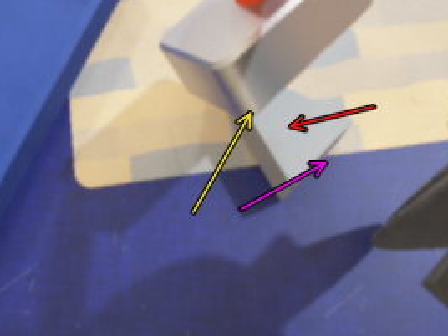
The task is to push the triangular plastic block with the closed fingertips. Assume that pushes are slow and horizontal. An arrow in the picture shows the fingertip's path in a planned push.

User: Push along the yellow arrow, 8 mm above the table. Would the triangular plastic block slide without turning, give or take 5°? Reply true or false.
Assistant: false

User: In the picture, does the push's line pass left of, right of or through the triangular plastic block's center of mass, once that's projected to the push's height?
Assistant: Left of it

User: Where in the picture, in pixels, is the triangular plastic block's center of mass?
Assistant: [279, 129]
